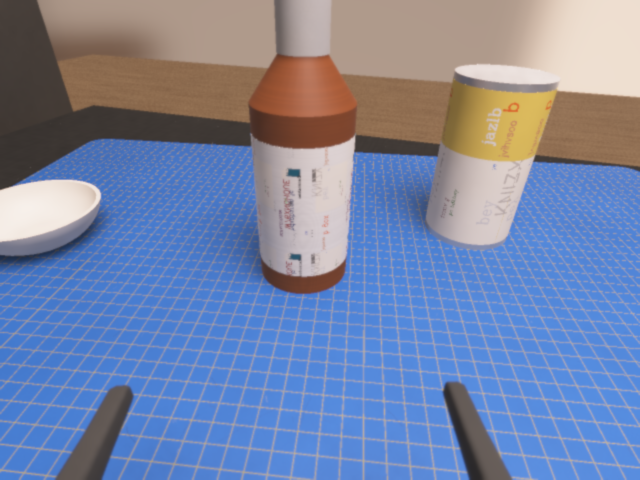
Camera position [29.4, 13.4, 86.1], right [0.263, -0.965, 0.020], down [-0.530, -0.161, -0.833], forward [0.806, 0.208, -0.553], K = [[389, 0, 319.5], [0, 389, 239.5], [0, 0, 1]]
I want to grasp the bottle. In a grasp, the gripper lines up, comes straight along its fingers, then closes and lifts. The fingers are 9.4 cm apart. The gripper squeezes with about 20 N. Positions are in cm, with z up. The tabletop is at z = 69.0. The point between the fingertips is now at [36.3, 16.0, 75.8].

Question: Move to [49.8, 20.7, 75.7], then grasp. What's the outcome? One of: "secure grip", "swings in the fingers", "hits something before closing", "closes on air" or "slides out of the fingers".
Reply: secure grip

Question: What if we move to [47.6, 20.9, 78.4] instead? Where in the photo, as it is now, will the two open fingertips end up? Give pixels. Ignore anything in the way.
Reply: [180, 155] and [359, 156]

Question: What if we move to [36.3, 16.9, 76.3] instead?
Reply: [102, 374] and [416, 371]
